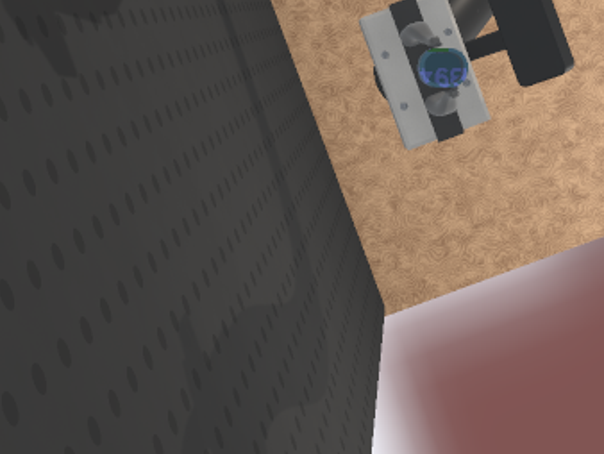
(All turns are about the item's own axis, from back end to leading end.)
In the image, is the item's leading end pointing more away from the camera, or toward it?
Toward
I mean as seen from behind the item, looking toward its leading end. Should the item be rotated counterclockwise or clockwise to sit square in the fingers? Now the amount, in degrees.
21.2 deg clockwise
